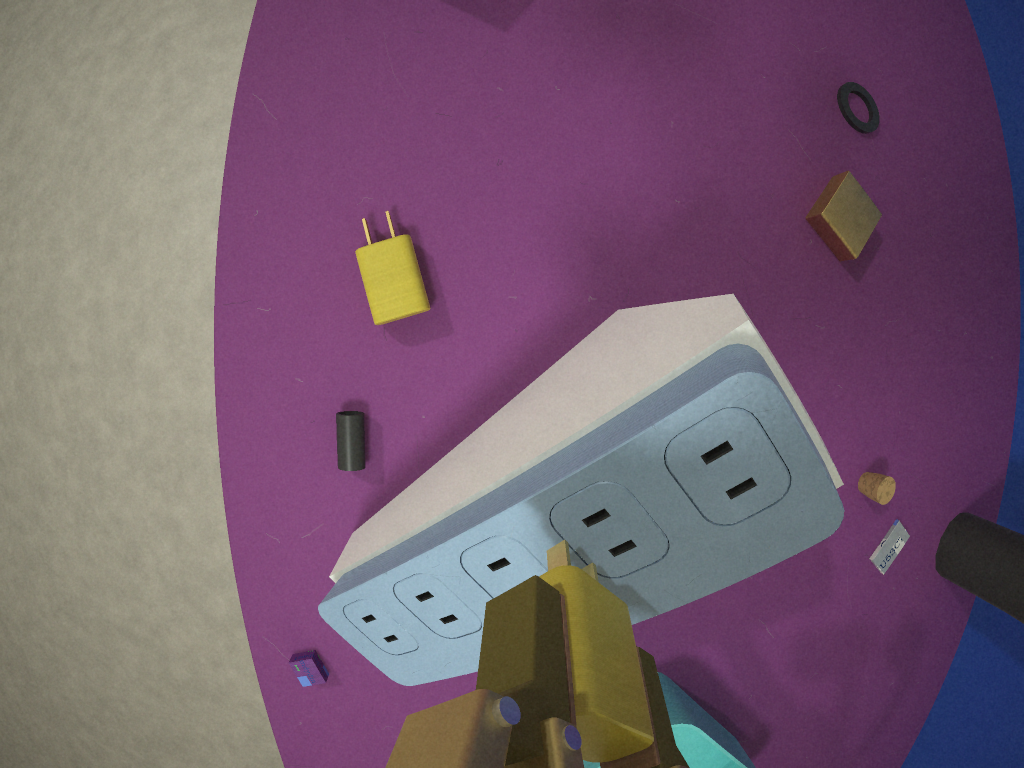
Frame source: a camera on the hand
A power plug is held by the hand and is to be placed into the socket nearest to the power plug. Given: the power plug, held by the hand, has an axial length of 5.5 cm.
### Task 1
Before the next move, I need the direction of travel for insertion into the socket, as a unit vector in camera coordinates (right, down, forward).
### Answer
[0.28, -0.39, 0.88]

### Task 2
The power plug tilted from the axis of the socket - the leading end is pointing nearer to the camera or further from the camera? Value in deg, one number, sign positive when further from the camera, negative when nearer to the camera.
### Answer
-1.4

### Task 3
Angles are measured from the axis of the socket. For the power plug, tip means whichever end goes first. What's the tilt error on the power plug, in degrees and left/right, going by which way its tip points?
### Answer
16.4° left

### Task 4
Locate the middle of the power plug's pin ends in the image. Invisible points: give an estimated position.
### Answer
(571, 557)

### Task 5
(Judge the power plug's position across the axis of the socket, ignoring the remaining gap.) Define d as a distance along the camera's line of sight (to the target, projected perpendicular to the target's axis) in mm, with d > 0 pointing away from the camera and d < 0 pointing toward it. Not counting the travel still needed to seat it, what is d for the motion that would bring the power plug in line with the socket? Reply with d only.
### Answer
-7.6

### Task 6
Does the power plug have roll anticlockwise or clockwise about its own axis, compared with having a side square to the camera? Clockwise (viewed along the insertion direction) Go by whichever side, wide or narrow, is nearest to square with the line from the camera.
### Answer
anticlockwise

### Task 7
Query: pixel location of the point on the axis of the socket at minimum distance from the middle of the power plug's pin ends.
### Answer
(607, 544)

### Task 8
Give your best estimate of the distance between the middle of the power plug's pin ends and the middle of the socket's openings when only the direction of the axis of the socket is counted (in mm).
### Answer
4.6 mm
